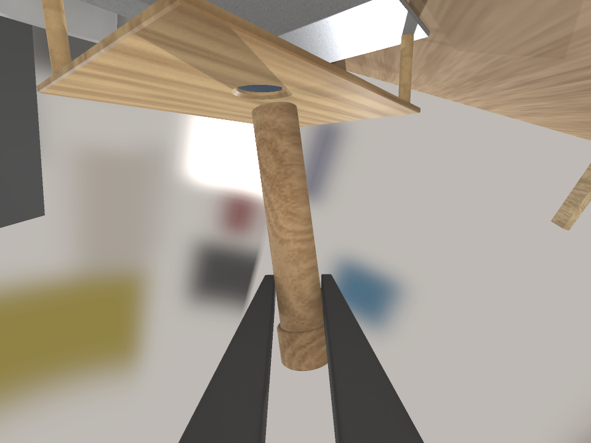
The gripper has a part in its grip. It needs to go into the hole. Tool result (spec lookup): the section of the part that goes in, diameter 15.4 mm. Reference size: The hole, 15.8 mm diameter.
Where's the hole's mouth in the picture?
[261, 92]
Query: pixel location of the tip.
[274, 110]
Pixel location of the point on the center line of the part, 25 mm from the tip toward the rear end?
[284, 184]
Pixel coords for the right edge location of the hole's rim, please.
[286, 93]
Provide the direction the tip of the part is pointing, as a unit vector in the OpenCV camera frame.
[-0.13, -0.99, -0.03]
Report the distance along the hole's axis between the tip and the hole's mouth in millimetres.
4 mm
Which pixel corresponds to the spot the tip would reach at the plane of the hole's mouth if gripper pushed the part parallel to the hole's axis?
[274, 98]
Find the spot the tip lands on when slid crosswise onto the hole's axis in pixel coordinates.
[261, 106]
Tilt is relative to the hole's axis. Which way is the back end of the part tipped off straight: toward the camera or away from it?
The back end is tipped toward the camera.
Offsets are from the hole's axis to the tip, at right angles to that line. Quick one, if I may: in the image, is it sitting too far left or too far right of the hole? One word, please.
right
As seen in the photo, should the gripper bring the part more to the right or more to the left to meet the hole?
It should bring it more to the left.
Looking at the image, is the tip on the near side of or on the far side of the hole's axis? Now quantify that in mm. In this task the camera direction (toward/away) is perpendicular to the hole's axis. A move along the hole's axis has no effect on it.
7 mm to the far side
